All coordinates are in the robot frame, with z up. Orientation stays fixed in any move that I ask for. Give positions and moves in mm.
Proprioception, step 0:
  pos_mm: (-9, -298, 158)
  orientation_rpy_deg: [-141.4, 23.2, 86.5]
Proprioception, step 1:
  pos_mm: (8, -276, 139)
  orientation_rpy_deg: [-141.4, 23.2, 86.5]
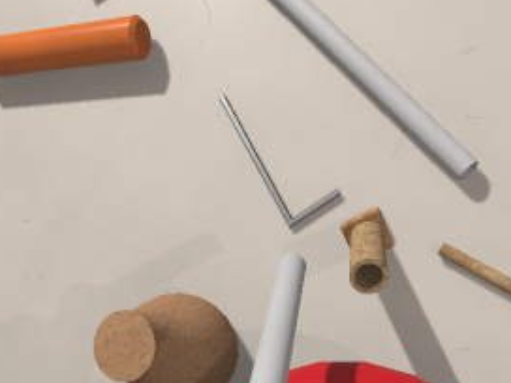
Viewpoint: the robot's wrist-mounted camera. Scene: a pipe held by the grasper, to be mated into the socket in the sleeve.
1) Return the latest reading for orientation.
[-141.4, 23.2, 86.5]
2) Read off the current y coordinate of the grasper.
-276
